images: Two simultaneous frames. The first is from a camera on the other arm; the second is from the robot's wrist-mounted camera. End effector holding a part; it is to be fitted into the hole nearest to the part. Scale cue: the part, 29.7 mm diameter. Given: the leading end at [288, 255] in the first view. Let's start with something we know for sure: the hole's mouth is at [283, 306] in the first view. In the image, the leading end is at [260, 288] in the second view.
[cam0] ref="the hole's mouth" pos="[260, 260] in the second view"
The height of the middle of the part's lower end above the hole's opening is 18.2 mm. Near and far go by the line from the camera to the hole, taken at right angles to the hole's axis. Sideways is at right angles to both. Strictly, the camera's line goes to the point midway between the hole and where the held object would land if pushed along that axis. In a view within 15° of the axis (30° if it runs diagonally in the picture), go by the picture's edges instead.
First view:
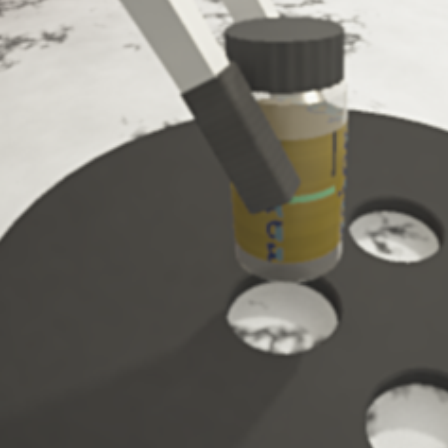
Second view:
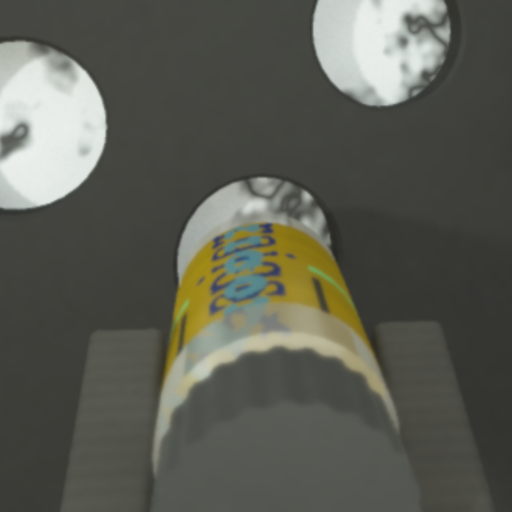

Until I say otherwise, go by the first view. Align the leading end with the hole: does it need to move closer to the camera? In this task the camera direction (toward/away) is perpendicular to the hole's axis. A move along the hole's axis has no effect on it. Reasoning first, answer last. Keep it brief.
The first view: leading end at [288, 255], hole at [283, 306]
The second view: leading end at [260, 288], hole at [260, 260]
Let g be the gap along the axis, d the offset away from the first view's camera, and s the offset to the right in the first view
s ≈ 0.6 mm
In the first view it looks 14.4 mm out along the axis: 0.67 g + 0.74 d = 14.4
In the second view it looks -2.7 mm across the axis (right is positive): -0.95 d + 0.31 s = -2.7
Solving: g = 18.1 mm, d = 3.0 mm
Answer: Yes

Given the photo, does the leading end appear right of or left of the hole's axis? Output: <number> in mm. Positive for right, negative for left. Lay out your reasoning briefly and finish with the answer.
Leading end at [288, 255], hole at [283, 306]
Gap along the axis ≈ 18.2 mm
Pushed straight in, it lands at [285, 298]
Its miss has a component of 2.1 px right
Scale that way ≈ 3.28 px/mm
Offset = 2.1 / 3.28 = 0.6 mm
Answer: 0.6

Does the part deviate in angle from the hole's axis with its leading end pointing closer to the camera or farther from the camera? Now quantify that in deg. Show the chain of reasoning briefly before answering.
If it were straight, the part would be seen about 47° from end-on
It's seen about 55° from end-on
Its rear end leans 55 - 47 = 8° farther from the camera, so its leading end points closer to the camera
Answer: Closer, 8°

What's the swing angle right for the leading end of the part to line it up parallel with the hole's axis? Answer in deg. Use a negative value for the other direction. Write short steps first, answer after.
Leading end at [288, 255]
50 mm back along its center line: [286, 85]
If it were straight, that would be at [296, 96]
The difference has a component of 10.6 px left
At about 4.24 px/mm, that's 10.6 / 4.24 = 2.5 mm
Its rear end leans asin(2.5 / 50) = 3° that way, so its leading end points right
Answer: -3
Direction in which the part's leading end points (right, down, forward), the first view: [0.05, 0.81, 0.58]
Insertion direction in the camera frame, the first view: [0.02, 0.72, 0.69]
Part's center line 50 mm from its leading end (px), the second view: [278, 449]
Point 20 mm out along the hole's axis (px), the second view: [278, 289]
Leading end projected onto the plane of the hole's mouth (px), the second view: [245, 261]

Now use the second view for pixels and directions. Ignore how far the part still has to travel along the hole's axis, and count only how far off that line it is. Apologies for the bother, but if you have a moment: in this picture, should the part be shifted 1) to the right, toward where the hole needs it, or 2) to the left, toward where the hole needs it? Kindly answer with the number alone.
1

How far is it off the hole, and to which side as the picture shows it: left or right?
2.8 mm to the left
